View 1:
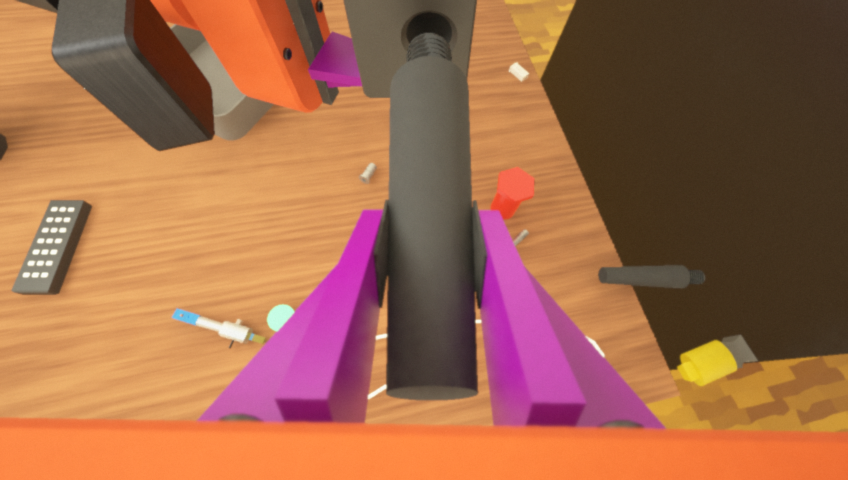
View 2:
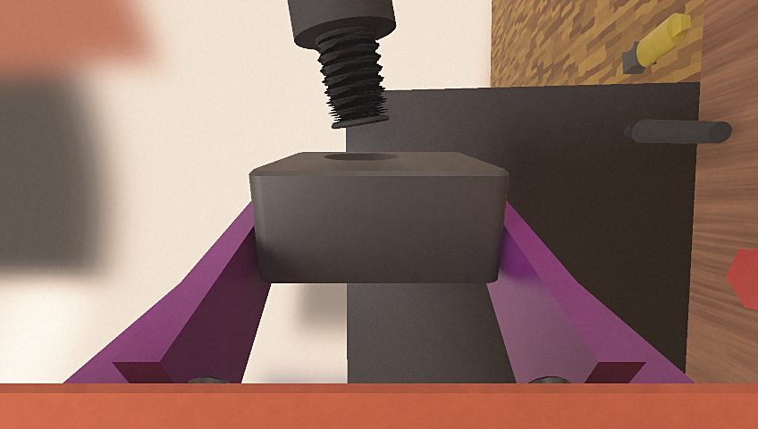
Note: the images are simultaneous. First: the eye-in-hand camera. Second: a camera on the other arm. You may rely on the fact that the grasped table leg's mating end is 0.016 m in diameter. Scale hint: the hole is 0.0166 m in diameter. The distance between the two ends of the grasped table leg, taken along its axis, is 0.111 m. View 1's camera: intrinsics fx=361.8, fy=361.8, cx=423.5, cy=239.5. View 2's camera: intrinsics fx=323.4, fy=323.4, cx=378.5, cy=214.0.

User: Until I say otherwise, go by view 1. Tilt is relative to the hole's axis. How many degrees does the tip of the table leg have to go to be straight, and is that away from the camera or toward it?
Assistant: 9°, toward the camera
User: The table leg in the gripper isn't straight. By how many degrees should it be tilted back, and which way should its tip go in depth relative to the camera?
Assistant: 9°, tip toward the camera
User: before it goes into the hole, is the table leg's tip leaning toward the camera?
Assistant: no
